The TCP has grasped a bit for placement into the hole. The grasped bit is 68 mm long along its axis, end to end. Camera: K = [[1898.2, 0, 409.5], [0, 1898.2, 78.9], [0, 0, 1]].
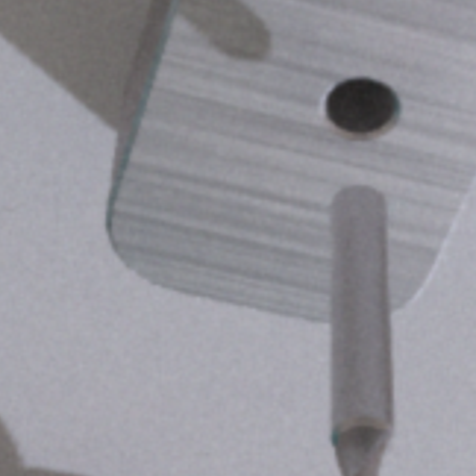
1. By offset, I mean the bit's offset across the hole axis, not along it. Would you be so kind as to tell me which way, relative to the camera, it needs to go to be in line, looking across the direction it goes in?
Toward the camera
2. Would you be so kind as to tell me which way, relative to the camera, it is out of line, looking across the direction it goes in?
Away from the camera
